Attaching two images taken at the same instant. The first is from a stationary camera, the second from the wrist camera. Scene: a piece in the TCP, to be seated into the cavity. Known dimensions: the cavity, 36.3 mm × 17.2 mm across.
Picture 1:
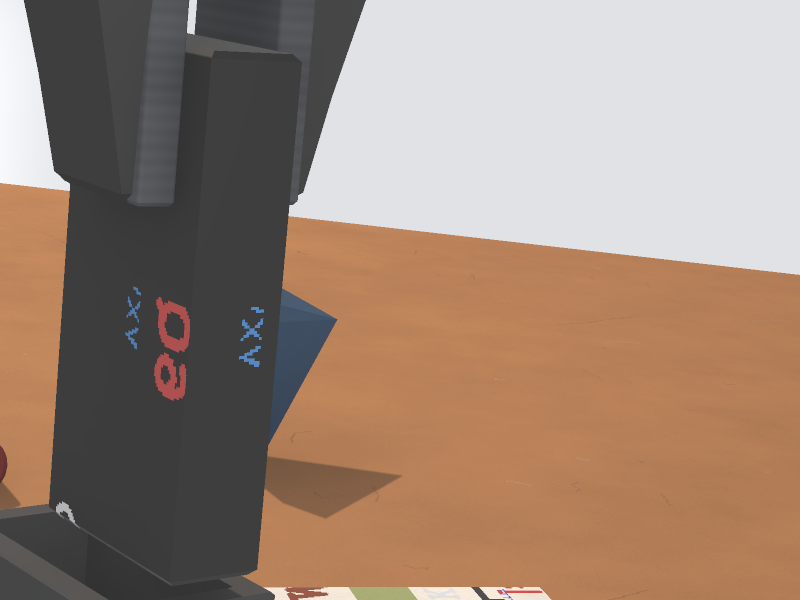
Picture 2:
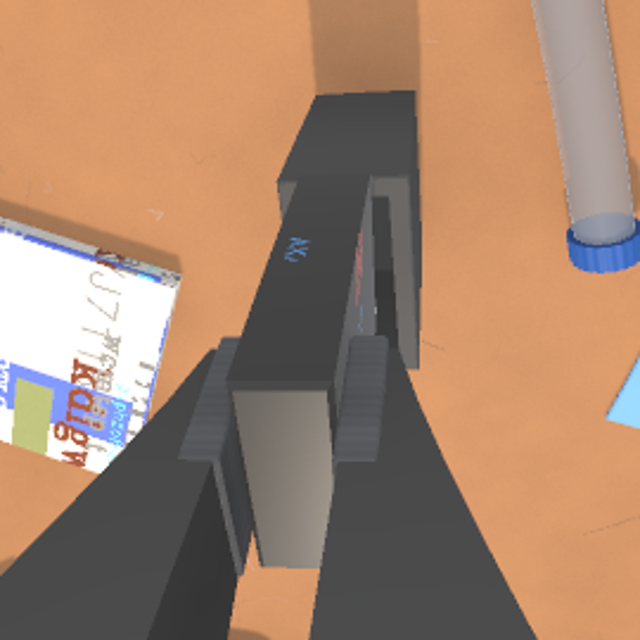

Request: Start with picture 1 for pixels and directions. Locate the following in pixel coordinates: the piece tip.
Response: (149, 543)
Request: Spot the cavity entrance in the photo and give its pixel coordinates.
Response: (103, 553)
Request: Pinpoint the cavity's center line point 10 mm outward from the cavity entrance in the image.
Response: (109, 482)
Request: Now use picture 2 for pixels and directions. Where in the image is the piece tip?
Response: (339, 250)
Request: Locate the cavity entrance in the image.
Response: (351, 281)
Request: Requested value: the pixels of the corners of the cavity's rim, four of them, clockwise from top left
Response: (298, 200), (388, 196), (399, 356), (318, 358)
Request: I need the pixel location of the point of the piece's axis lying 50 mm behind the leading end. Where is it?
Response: (306, 410)
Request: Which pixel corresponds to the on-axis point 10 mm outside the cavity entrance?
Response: (347, 307)
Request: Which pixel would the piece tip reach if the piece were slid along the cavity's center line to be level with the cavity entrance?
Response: (342, 241)
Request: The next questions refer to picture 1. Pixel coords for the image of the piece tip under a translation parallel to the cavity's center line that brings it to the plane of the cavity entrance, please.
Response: (146, 573)
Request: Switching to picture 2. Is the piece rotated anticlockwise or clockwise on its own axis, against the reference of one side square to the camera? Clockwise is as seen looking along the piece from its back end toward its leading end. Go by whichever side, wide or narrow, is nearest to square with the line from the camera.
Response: anticlockwise
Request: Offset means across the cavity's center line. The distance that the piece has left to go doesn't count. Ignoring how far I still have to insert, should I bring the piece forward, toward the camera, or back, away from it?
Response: I should bring it back.
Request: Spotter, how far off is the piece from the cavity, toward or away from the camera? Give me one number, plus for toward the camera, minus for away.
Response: +8.5 mm
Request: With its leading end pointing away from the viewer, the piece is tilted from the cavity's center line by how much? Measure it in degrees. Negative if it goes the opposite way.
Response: 0
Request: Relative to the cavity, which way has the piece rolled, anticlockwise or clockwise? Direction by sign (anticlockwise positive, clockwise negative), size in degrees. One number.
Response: -2
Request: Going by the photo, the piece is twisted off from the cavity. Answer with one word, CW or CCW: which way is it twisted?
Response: CW
